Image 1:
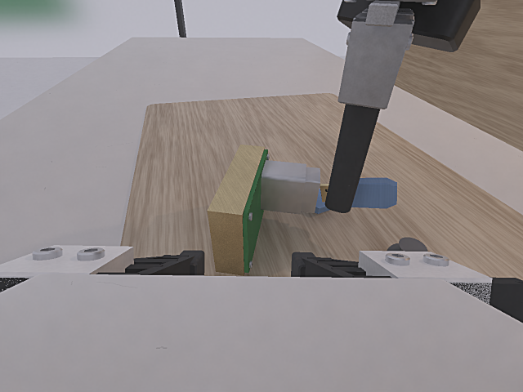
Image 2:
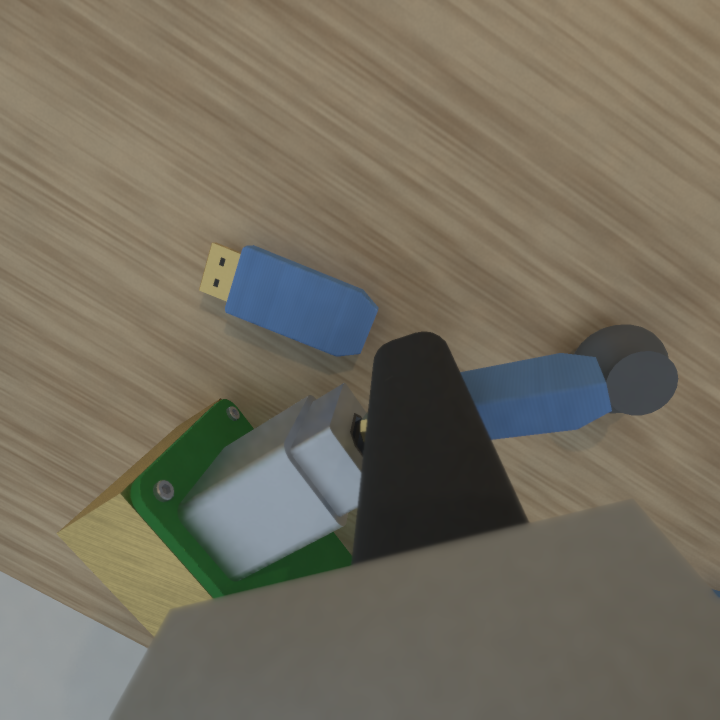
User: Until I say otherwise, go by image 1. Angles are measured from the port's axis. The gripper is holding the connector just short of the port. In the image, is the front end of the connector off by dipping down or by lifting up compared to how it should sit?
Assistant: down
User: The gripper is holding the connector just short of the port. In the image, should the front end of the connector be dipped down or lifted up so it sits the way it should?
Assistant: up
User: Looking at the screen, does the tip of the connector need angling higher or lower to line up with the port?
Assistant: Higher
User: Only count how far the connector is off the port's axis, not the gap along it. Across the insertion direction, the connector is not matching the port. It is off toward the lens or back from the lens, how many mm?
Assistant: Back from the lens, 2 mm.
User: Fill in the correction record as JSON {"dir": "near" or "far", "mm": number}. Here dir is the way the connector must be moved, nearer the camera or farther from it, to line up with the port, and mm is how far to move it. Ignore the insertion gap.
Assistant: {"dir": "near", "mm": 2}
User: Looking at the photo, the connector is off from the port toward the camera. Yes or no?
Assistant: No
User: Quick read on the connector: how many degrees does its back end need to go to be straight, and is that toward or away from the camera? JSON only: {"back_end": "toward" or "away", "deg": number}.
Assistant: {"back_end": "away", "deg": 21}
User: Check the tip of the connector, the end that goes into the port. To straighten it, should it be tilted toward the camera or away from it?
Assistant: Toward the camera
